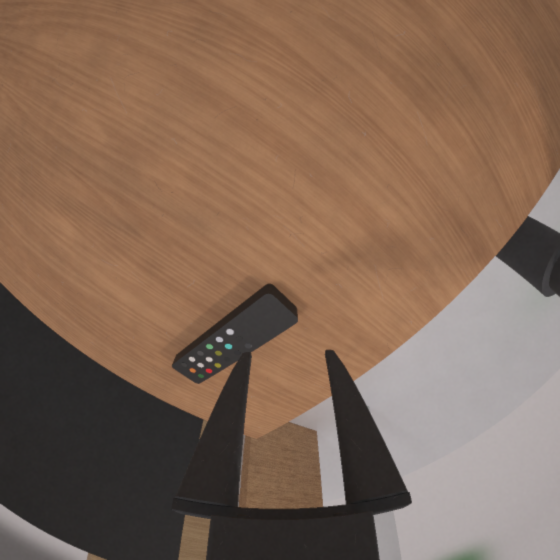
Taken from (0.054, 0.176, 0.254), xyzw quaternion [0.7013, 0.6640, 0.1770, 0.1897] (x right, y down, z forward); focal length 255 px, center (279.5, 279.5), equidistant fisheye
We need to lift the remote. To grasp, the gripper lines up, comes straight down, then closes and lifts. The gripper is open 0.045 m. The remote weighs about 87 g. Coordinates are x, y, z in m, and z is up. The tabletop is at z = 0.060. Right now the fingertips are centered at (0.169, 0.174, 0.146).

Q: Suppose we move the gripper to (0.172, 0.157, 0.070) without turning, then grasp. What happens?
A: It slips out as the fingers close.

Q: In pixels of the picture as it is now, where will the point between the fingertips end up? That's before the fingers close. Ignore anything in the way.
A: (265, 292)

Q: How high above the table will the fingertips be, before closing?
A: 0.010 m

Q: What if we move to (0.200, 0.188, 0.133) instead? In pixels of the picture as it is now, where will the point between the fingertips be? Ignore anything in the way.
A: (308, 368)

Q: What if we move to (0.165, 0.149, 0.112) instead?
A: (251, 316)
